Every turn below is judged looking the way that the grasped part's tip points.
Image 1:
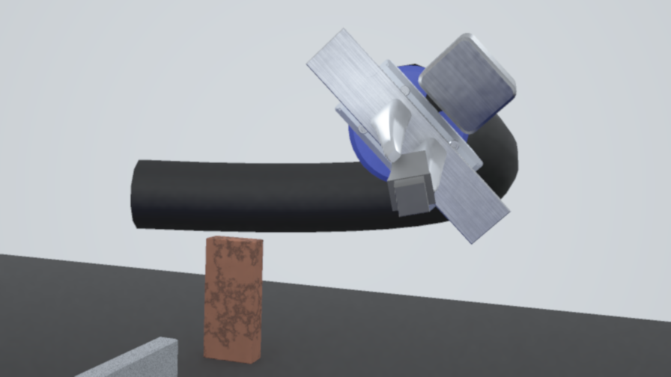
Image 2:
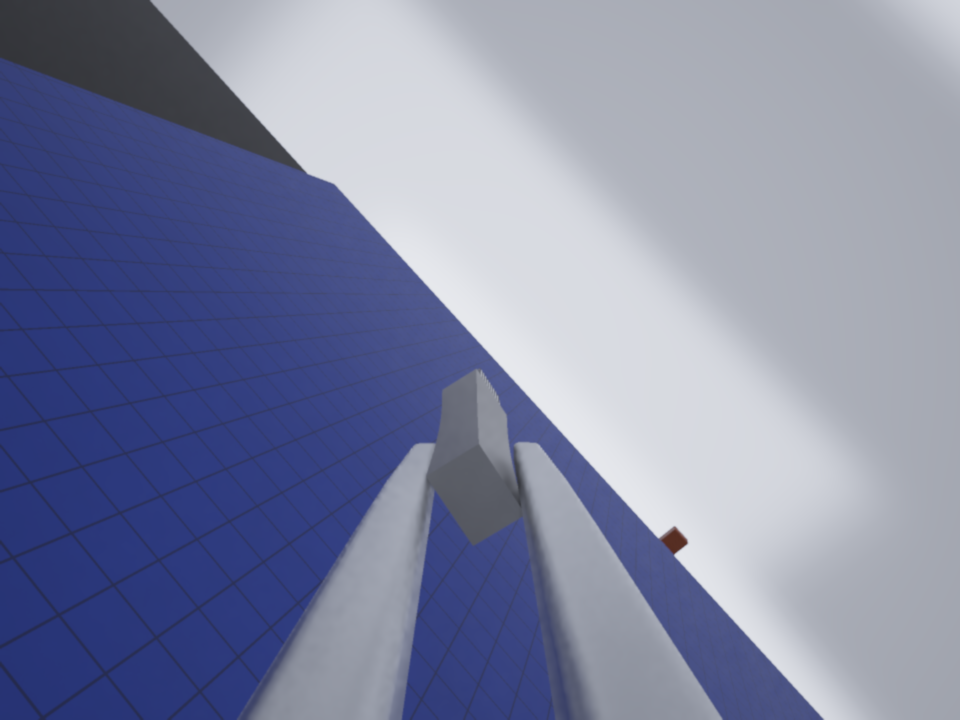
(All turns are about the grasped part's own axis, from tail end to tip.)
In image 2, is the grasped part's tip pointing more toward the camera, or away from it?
away
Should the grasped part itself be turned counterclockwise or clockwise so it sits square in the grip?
clockwise
